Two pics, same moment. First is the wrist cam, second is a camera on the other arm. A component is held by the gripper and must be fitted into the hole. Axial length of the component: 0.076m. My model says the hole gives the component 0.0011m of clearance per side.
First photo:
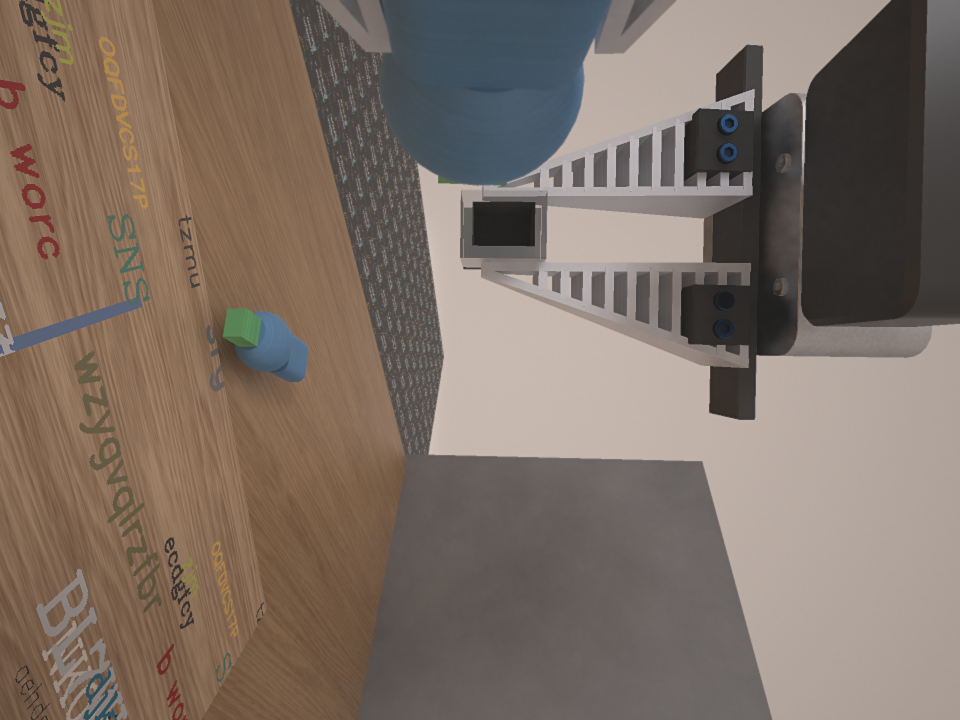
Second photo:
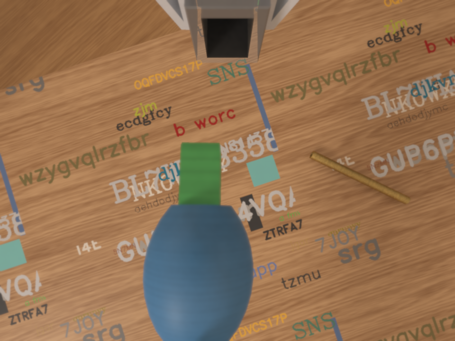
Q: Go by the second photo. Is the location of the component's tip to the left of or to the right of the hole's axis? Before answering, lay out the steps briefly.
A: Leading end at [203, 149], hole at [227, 40]
Gap along the axis ≈ 28.3 mm
Pushed straight in, it lands at [204, 56]
Its miss has a component of 23.3 px to the left
Scale that way ≈ 3.51 px/mm
Offset = 23.3 / 3.51 = 6.6 mm
=> Left
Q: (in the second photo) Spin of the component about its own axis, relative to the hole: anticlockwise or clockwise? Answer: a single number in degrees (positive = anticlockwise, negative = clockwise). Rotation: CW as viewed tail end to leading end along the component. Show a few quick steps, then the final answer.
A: Across its leading end, its midline runs from [186, 149] to [220, 149]
Matched to the hole, that would run from [186, 149] to [220, 149]
So it's rolled about 0°
=> 0
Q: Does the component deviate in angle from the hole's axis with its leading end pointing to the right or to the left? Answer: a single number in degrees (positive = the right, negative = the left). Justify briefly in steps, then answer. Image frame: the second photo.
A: Leading end at [203, 149]
50 mm back along its center line: [198, 336]
If it were straight, that would be at [201, 329]
The difference has a component of 2.9 px to the left
At about 3.77 px/mm, that's 2.9 / 3.77 = 0.8 mm
Its tail end leans asin(0.8 / 50) = 1° that way, so its leading end points to the right
=> 1
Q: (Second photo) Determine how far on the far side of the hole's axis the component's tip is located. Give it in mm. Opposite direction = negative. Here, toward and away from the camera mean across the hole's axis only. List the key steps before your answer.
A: The second photo: leading end at [203, 149], hole at [227, 40]
The first photo: leading end at [472, 163], hole at [503, 223]
Let g be the gap along the axis, d the offset away from the second photo's camera, and s the offset to the right in the second photo
s ≈ -6.6 mm
In the second photo it looks 28.2 mm out along the axis: 0.85 g + 0.53 d + 0.03 s = 28.2
In the first photo it looks -8.7 mm across the axis (right is positive): -1.0 d + 0.05 s = -8.7
Solving: g = 28.2 mm, d = 8.4 mm
=> 8.4
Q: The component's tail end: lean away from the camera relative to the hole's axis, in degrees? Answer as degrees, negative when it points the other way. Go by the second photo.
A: -4
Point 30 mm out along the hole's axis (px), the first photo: [507, 192]
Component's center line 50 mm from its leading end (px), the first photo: [489, 30]
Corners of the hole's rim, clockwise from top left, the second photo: [201, 18], [253, 18], [247, 57], [207, 57]
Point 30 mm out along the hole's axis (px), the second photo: [227, 150]
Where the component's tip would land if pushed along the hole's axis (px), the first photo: [475, 198]
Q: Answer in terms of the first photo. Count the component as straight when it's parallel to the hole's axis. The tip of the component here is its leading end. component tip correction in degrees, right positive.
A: 4
